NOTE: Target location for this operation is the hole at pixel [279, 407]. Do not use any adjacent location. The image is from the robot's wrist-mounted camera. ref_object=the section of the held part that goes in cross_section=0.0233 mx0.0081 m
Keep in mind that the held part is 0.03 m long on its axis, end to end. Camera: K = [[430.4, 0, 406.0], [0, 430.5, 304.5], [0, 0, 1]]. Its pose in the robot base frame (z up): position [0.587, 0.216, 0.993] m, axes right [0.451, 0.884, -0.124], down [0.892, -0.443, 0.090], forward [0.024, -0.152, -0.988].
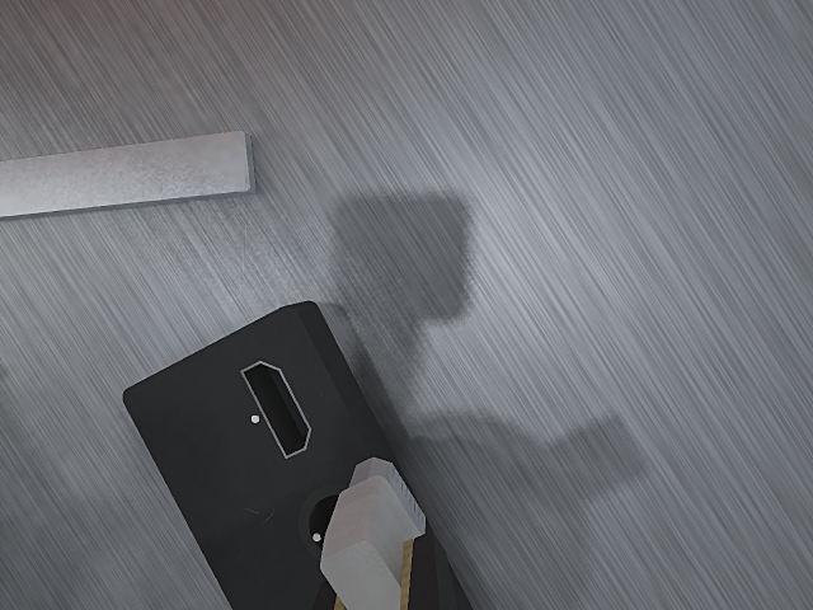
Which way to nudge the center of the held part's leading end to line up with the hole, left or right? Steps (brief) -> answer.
Leading end at (394, 496), hole at (279, 407)
Gap along the axis ≈ 1.5 mm
Pushed straight in, it lands at (395, 493)
Its miss has a component of 115.4 px right
Scale that way ≈ 3.91 px/mm
Offset = 115.4 / 3.91 = 29.5 mm
Answer: Left
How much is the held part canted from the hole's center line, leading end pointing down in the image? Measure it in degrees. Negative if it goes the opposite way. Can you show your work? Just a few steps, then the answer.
Leading end at (394, 496)
30 mm back along its center line: (377, 603)
If it were straight, that would be at (368, 587)
The difference has a component of 16.5 px down in the image
At about 5.34 px/mm, that's 16.5 / 5.34 = 3.1 mm
Its rear end leans asin(3.1 / 30) = 6° that way, so its leading end points up in the image
Answer: -6
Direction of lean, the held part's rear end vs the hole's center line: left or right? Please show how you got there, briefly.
Leading end at (394, 496)
30 mm back along its center line: (377, 603)
If it were straight, that would be at (368, 587)
The difference has a component of 8.5 px right
At about 5.64 px/mm, that's 8.5 / 5.64 = 1.5 mm
Its rear end leans asin(1.5 / 30) = 3° that way, so its leading end points left
Answer: Right
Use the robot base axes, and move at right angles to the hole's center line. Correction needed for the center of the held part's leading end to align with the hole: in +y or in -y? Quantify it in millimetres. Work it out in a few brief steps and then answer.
Move right ≈ -29.5 mm, along [0.45, 0.89, 0.00]
Move down in the image ≈ -20.6 mm, along [0.89, -0.45, 0.00]
y: -29.5 × 0.89 + -20.6 × -0.45 = -17.0 mm
Answer: -y, 17.0 mm
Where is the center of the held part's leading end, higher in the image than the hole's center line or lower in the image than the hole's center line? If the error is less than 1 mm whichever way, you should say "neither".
Lower
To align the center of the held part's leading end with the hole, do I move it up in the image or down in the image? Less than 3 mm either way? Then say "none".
Up
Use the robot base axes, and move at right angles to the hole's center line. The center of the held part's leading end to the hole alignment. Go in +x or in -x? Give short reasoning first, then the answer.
Move right ≈ -29.5 mm, along [0.45, 0.89, 0.00]
Move down in the image ≈ -20.6 mm, along [0.89, -0.45, 0.00]
x: -29.5 × 0.45 + -20.6 × 0.89 = -31.6 mm
Answer: -x
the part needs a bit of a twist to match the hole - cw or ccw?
cw
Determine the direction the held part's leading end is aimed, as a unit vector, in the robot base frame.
[-0.11, 0.00, -0.99]
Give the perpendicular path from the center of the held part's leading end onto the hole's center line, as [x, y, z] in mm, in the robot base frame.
[-31.8, -16.9, 0.0]
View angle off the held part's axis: 36°
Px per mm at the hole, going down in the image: 3.9
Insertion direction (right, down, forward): [0.12, -0.09, 0.99]
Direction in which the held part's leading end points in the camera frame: [0.07, -0.19, 0.98]
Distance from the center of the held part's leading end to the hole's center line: 36.0 mm
